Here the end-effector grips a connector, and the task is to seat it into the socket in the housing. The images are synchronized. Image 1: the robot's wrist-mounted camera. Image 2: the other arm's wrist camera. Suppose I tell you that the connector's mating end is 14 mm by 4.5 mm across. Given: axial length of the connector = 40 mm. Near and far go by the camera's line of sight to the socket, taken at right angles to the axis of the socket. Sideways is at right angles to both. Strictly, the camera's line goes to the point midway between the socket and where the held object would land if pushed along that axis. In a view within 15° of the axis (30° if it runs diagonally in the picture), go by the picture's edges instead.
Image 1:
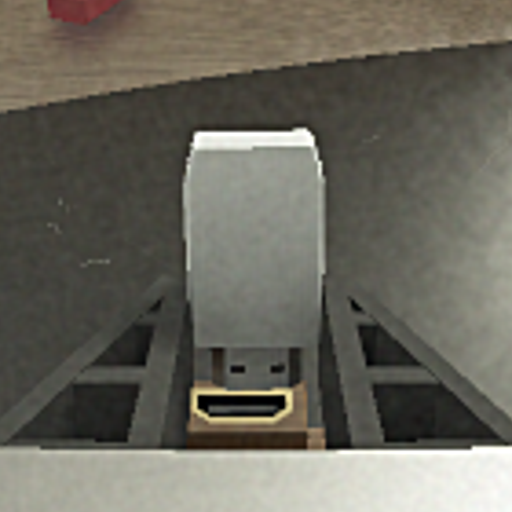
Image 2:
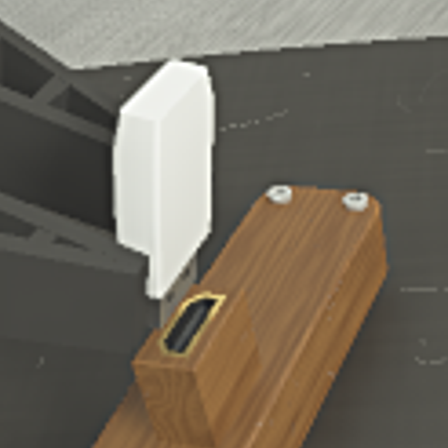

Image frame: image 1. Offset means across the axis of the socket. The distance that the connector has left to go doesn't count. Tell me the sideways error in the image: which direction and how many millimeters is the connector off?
Right, 2.6 mm

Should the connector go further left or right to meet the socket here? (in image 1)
left

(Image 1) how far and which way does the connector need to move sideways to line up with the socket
2.6 mm left

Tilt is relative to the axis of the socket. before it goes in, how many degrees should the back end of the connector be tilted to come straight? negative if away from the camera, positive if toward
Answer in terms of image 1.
+12°

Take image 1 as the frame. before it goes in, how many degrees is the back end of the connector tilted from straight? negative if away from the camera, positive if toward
-12°

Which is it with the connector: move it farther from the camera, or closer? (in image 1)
Move it farther from the camera, 1.3 mm.

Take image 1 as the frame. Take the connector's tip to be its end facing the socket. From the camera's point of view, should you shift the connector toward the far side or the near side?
The far side

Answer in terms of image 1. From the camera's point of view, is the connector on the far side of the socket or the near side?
The near side
